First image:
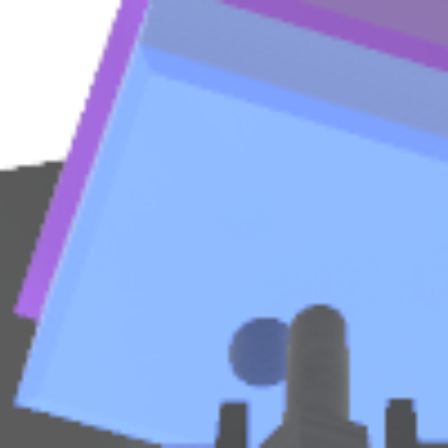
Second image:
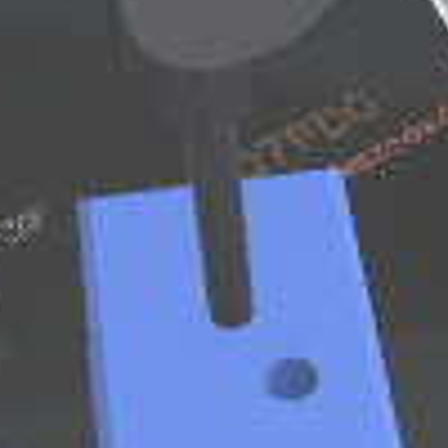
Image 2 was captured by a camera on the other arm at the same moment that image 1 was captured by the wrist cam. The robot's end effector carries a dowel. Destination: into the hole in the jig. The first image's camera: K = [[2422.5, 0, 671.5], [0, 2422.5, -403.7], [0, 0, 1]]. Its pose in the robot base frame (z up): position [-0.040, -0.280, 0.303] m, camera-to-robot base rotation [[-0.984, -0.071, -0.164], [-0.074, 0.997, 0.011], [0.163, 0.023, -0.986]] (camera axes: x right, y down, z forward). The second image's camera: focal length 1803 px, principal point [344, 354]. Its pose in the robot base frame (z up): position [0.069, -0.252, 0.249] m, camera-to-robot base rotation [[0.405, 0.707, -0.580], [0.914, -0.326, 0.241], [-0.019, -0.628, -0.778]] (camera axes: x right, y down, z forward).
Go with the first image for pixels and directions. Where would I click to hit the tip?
[318, 333]

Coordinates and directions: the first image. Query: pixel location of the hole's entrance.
[264, 352]

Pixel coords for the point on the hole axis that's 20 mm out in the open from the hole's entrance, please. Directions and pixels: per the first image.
[263, 439]

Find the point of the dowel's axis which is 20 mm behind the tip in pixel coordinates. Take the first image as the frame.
[316, 418]

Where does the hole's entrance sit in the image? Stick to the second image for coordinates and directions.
[291, 378]

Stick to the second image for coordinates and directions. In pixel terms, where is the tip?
[231, 311]

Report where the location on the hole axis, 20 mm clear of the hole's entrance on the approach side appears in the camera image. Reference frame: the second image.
[282, 254]

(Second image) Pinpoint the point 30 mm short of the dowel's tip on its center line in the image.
[207, 107]

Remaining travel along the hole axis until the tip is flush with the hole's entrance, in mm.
9.2 mm

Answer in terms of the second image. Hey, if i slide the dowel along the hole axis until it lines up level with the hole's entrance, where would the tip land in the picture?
[237, 366]

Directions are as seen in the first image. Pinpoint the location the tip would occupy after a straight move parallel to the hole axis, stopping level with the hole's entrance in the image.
[316, 298]

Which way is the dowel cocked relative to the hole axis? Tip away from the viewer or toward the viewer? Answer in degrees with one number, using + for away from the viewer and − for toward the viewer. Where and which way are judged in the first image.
1.1

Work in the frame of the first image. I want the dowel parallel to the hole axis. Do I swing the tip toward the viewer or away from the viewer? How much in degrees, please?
toward, 1.1°

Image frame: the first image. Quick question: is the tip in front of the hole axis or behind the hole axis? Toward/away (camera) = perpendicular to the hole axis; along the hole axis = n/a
in front

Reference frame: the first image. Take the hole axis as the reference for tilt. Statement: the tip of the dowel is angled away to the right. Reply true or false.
true

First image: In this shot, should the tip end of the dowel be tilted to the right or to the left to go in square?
It should be tilted to the left.

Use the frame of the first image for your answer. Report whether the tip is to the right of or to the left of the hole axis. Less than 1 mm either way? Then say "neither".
right

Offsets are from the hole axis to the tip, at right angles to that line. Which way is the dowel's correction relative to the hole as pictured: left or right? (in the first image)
Left

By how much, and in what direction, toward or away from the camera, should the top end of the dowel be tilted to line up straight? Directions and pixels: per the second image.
1.8° away from the camera

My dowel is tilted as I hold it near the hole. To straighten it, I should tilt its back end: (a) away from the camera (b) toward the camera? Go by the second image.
a

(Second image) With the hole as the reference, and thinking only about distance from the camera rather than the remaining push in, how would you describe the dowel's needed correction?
Closer to the camera
